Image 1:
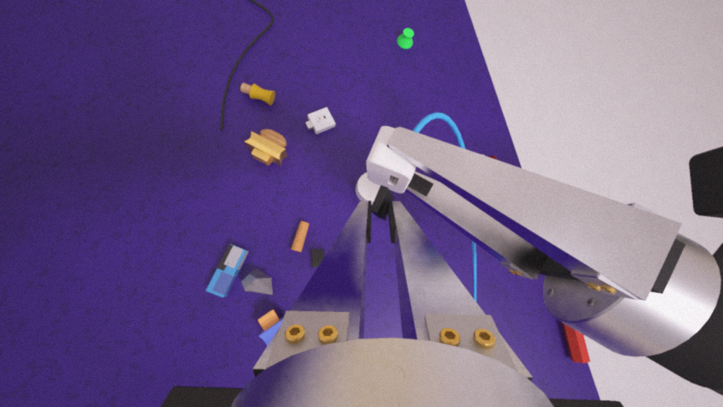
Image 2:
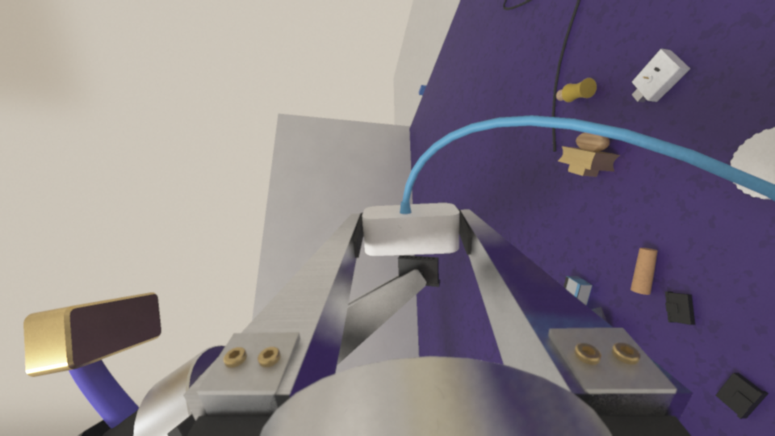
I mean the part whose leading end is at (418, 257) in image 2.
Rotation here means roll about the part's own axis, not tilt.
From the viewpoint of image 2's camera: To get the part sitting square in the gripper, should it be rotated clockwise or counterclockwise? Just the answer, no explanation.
Counterclockwise
